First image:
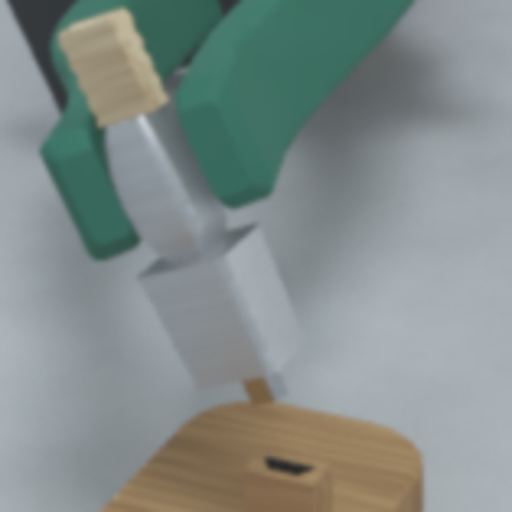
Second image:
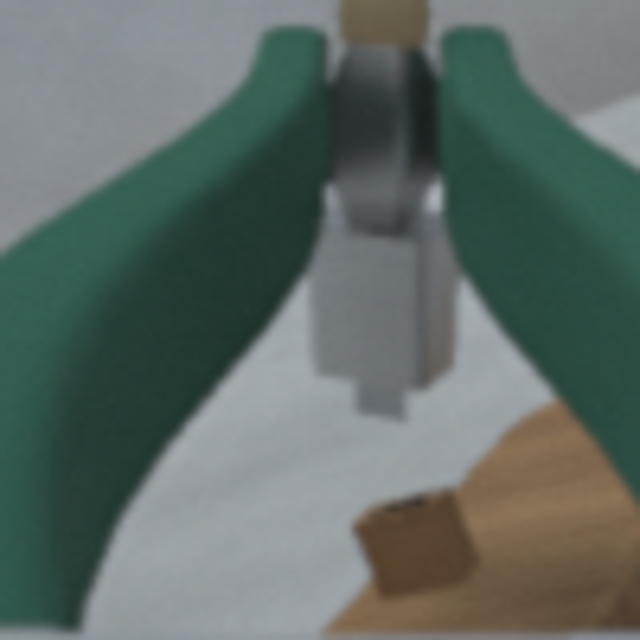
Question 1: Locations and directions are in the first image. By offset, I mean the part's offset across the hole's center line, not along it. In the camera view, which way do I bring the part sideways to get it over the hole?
To the right
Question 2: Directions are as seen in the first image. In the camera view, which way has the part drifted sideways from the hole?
To the left
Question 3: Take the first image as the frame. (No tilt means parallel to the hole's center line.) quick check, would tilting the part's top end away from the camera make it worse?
yes
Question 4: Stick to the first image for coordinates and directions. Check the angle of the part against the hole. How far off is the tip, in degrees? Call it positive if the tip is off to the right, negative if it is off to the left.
+20°
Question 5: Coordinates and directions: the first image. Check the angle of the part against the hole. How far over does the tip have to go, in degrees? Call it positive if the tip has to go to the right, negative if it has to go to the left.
-20°
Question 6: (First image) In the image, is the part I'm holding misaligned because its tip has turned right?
Yes
